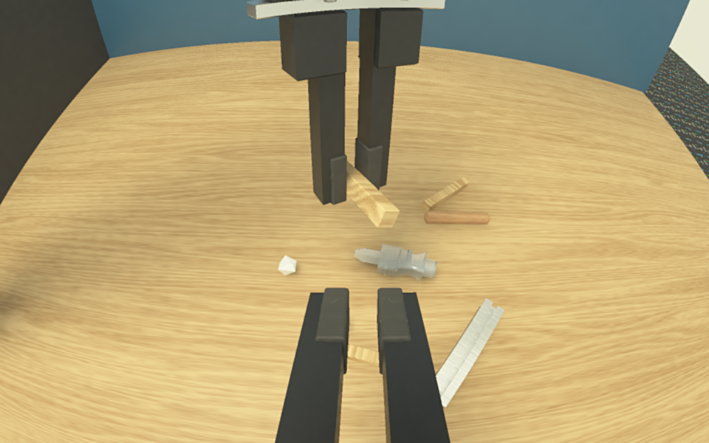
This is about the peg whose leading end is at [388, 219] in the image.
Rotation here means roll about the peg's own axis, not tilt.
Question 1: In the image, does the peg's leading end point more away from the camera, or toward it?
Toward
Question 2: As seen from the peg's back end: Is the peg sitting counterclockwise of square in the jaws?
Yes
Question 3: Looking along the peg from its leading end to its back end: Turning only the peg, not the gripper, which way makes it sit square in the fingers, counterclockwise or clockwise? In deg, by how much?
22° counterclockwise
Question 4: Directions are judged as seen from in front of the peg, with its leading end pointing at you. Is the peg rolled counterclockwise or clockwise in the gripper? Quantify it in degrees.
22° clockwise
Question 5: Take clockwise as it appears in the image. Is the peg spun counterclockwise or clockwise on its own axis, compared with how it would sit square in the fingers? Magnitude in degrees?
22° clockwise
